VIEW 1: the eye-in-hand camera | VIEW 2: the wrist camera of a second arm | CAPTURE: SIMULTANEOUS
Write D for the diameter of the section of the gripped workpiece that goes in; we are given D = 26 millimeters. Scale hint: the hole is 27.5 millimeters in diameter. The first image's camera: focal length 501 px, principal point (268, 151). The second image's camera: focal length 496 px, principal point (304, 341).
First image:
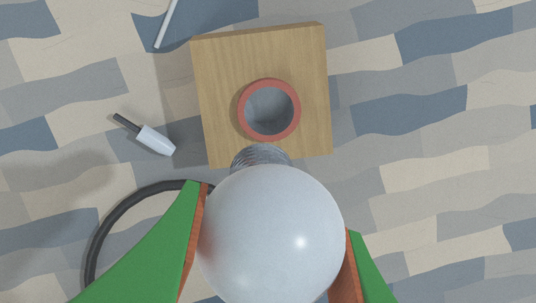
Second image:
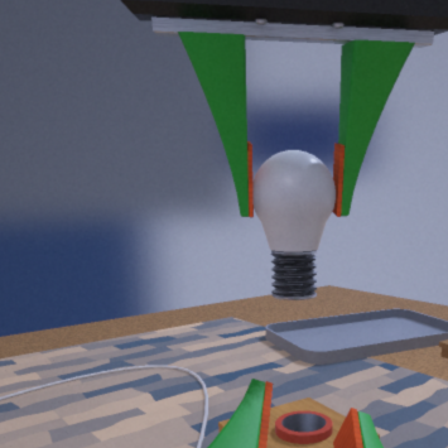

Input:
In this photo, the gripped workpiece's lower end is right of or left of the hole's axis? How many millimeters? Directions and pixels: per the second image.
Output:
5.3 mm left
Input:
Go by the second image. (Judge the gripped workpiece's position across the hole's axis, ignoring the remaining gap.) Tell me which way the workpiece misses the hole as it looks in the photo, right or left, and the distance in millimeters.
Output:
Left, 5.3 millimeters
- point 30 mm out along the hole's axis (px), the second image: (303, 376)
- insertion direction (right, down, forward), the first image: [-0.06, -0.32, 0.94]
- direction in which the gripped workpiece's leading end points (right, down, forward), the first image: [-0.06, -0.32, 0.94]
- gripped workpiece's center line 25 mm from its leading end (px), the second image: (294, 251)
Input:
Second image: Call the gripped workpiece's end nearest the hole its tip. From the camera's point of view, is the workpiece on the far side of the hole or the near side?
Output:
The near side
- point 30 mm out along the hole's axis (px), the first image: (273, 126)
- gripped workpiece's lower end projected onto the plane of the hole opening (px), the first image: (254, 119)
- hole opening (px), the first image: (269, 111)
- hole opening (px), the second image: (303, 422)
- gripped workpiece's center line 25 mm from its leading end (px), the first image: (264, 197)
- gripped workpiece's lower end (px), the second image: (294, 296)
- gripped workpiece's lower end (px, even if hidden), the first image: (261, 172)
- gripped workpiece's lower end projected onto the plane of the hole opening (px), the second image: (295, 427)
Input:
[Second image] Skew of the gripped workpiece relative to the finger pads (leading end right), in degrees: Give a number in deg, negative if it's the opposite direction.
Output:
0
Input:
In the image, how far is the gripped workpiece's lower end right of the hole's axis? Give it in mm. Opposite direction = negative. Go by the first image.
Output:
-8.9
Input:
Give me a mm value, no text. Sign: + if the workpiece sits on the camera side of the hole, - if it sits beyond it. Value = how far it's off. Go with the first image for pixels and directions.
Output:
-2.7
